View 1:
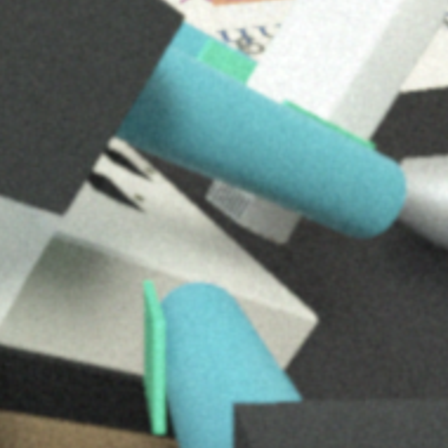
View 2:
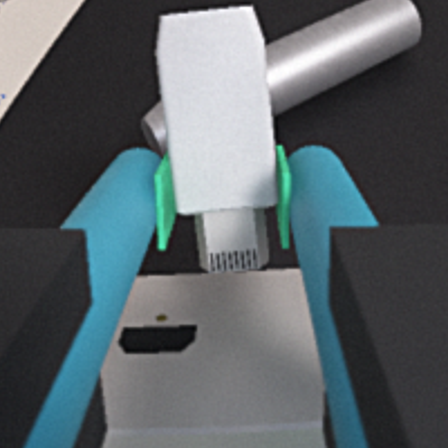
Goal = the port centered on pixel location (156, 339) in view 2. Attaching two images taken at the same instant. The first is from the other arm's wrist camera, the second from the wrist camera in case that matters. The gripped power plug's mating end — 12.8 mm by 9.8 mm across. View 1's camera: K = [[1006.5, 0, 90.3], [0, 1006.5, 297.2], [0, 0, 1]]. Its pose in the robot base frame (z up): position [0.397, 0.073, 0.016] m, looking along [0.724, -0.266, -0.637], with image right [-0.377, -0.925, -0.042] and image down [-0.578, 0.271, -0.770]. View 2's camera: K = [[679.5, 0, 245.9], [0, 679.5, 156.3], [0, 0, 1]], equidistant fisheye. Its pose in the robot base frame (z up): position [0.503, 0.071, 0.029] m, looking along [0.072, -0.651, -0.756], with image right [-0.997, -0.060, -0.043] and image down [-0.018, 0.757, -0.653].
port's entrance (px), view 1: (104, 185)
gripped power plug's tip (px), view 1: (240, 218)
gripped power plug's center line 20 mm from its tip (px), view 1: (307, 109)
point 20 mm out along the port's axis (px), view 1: (168, 78)
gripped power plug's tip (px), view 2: (235, 262)
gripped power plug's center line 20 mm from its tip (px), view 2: (223, 158)
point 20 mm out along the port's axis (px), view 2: (144, 227)
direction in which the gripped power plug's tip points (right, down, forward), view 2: [0.10, 0.97, 0.20]
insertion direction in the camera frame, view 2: [0.06, 0.98, 0.21]
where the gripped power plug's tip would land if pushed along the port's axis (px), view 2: (237, 295)
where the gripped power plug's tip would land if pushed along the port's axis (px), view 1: (218, 253)
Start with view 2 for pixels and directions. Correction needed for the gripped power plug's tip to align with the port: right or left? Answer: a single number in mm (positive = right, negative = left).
-15
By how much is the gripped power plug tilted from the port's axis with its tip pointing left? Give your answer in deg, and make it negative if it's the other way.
-3
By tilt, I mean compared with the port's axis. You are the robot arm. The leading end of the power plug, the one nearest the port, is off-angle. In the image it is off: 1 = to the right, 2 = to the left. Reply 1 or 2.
1
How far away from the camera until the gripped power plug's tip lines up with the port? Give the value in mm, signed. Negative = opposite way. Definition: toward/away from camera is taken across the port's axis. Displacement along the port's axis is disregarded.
-16
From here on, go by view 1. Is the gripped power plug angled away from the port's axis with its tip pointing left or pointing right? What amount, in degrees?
right, 1°
